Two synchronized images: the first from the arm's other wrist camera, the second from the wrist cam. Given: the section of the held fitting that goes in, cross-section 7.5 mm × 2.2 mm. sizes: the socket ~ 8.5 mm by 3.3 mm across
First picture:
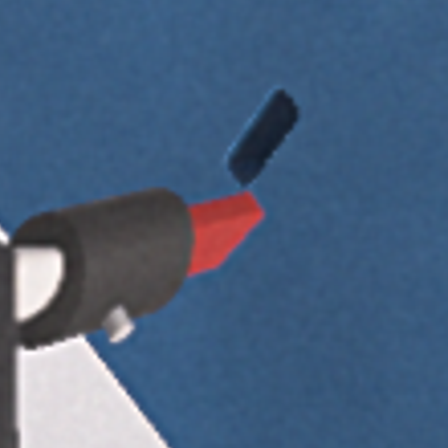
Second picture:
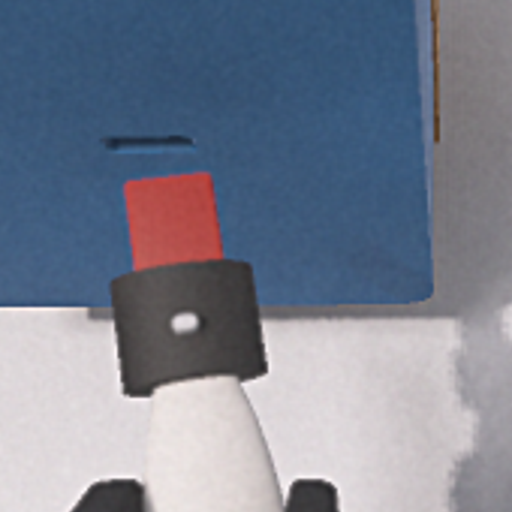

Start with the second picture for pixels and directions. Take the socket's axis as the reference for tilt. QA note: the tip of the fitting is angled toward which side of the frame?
Left
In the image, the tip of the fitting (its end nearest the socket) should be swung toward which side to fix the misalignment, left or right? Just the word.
right
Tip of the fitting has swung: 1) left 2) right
1
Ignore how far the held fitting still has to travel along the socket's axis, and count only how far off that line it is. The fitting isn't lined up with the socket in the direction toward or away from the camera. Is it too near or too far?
Too near
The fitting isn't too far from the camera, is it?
No, it isn't.
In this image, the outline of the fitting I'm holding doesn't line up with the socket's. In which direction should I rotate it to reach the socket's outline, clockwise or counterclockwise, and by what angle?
Counterclockwise, 10°.
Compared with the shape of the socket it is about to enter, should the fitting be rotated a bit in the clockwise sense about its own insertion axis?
No
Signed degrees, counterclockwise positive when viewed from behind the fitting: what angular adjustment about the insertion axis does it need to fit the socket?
+10
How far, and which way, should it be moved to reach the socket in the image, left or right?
2.0 mm left
